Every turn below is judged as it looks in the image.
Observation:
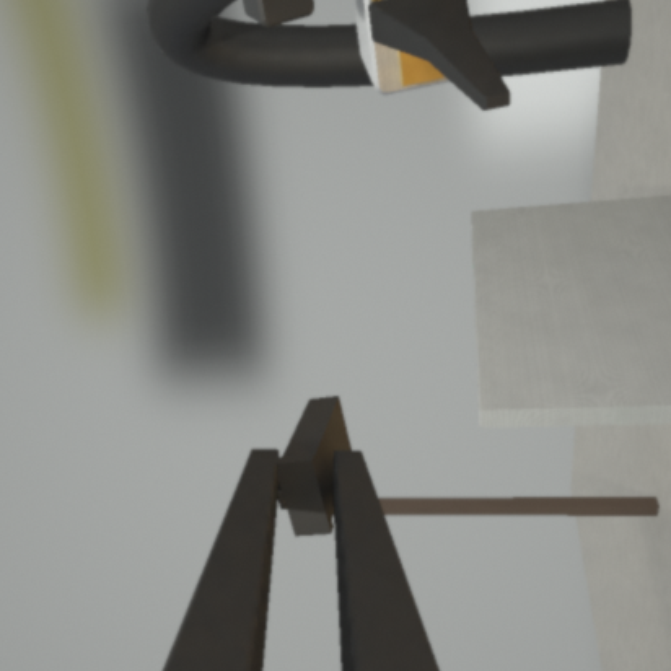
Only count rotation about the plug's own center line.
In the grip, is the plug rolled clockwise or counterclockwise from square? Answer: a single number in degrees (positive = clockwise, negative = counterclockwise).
-15

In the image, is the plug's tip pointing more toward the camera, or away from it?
away

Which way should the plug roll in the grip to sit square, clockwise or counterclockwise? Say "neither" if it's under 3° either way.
clockwise
